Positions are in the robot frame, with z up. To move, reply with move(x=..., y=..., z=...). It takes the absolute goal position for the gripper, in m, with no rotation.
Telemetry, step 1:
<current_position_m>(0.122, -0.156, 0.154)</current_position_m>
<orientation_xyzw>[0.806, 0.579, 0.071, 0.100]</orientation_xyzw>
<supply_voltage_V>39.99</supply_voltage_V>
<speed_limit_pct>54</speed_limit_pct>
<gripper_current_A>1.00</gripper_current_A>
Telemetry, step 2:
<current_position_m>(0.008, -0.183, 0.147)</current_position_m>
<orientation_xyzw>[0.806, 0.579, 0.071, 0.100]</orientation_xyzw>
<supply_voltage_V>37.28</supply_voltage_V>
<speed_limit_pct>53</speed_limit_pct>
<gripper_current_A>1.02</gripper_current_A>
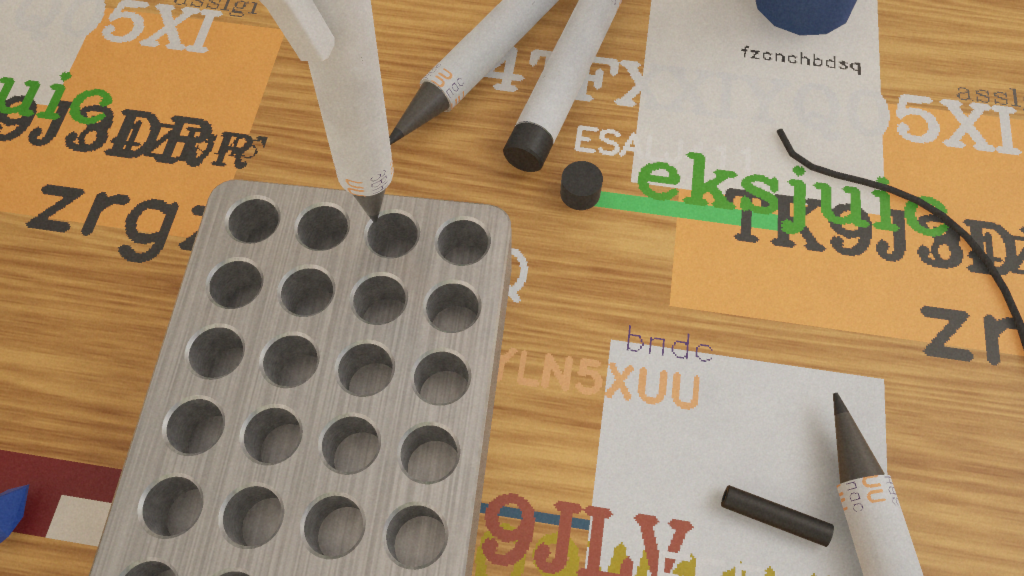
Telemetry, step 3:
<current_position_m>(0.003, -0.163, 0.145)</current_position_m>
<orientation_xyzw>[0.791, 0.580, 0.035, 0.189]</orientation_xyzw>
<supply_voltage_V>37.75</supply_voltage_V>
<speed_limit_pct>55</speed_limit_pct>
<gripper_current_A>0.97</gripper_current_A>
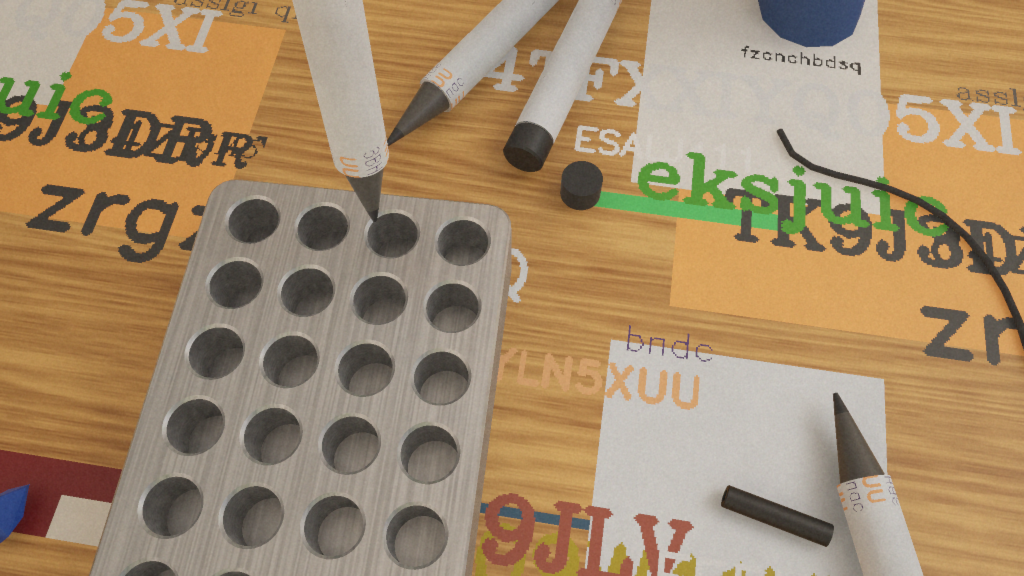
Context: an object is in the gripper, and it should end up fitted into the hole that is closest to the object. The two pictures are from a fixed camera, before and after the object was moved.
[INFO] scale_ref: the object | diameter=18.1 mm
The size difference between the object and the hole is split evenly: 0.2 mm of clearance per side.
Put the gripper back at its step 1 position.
move(x=0.122, y=-0.156, z=0.154)
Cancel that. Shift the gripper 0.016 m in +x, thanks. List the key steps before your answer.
Now at (0.003, -0.163, 0.145)
Move by (0.016, 0.000, 0.000)
x: 0.003 + 0.016 = 0.019
y: -0.163 + 0.000 = -0.163
z: 0.145 + 0.000 = 0.145
So: move(x=0.019, y=-0.163, z=0.145)
